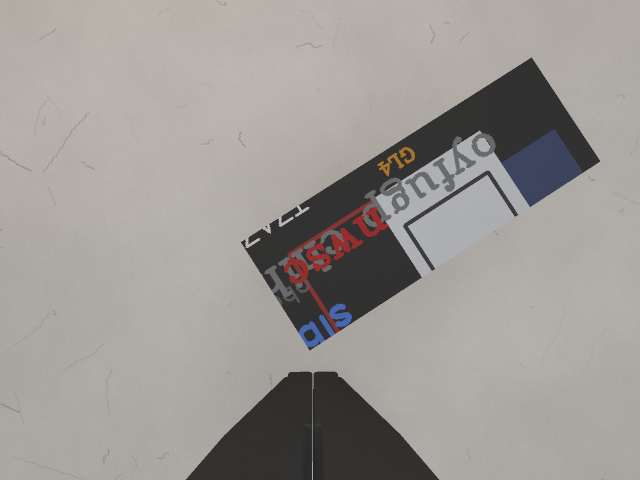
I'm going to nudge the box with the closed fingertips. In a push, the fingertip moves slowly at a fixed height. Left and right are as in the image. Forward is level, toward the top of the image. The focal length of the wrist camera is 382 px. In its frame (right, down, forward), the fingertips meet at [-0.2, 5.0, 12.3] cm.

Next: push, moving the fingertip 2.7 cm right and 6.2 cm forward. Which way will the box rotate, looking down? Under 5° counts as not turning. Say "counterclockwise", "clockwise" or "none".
clockwise

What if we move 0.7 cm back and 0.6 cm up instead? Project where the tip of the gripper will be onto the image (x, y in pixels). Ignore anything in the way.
[313, 426]
